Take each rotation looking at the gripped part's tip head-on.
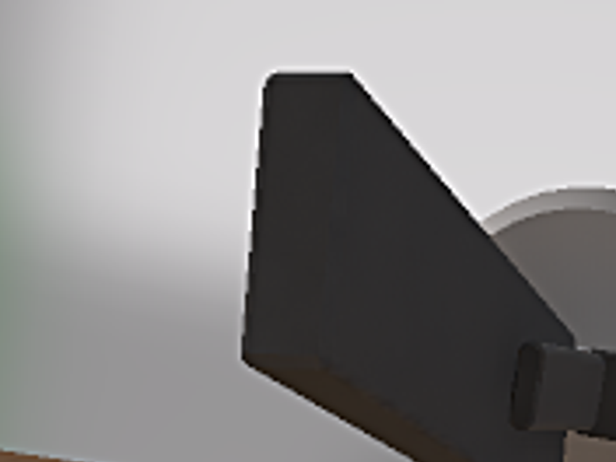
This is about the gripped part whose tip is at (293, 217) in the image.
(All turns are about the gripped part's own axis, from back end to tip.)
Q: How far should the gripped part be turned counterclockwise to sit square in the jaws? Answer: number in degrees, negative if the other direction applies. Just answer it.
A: -7.0
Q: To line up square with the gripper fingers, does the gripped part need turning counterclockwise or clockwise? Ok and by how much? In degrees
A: Clockwise, 7.0°
